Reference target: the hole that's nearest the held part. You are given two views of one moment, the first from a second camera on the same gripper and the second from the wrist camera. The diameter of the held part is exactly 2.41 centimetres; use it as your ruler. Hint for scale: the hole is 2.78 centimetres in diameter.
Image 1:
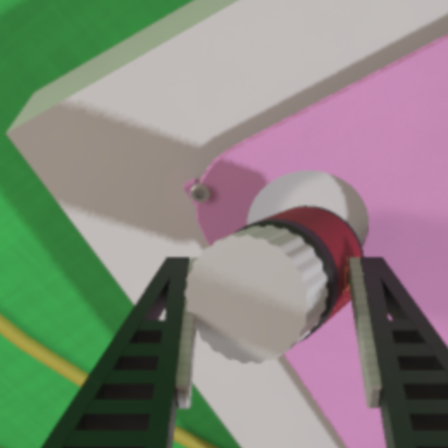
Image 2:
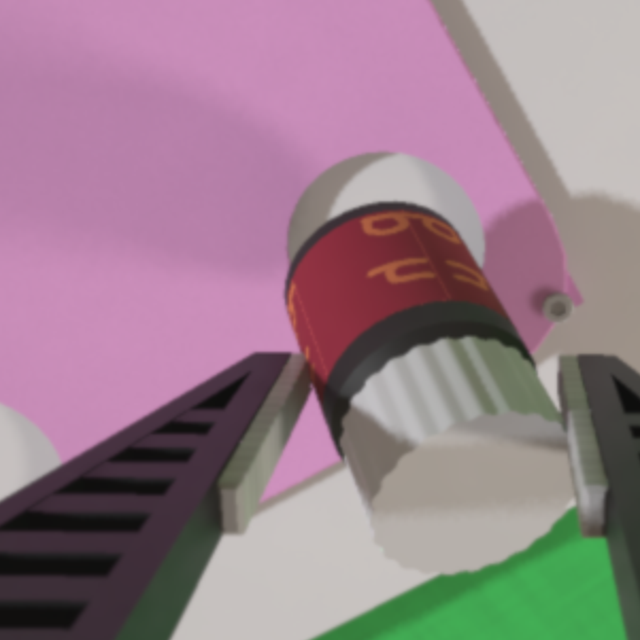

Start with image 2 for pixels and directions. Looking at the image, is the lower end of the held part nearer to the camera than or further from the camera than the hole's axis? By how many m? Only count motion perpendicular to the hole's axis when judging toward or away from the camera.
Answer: nearer, 0.0005 m
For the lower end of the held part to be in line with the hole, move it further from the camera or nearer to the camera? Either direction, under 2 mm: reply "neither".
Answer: neither
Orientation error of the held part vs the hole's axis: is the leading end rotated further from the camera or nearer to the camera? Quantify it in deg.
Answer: nearer, 14 degrees
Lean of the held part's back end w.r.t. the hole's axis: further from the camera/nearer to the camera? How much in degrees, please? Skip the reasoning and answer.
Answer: further, 14 degrees
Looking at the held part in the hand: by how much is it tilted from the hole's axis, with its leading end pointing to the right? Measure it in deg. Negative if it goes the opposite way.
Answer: -23
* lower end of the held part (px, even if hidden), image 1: (312, 259)
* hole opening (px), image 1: (307, 225)
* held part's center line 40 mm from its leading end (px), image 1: (246, 299)
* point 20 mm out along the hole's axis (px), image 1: (310, 271)
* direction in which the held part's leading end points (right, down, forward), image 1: [0.34, -0.15, 0.93]
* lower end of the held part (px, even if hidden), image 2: (374, 273)
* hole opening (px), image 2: (385, 250)
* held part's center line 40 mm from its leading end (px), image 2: (476, 492)
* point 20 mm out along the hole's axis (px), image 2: (375, 292)
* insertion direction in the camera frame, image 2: [-0.01, -0.33, 0.95]
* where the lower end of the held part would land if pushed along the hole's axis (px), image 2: (381, 245)
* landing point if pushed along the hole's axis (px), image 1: (310, 228)
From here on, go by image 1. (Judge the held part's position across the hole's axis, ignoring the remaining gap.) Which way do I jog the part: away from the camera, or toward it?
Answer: toward
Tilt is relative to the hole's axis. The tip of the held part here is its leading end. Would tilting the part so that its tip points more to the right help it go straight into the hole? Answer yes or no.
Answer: no
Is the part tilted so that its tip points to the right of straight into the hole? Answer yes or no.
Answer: yes
